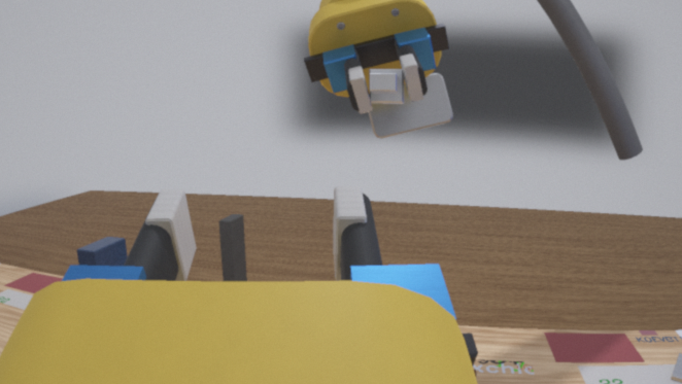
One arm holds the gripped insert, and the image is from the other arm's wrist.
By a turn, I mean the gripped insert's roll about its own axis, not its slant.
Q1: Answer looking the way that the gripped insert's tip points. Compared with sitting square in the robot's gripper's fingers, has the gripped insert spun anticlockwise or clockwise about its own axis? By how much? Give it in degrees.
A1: anticlockwise, 15°
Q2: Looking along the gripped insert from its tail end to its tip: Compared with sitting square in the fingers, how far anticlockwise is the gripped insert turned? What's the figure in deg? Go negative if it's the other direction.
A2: 15
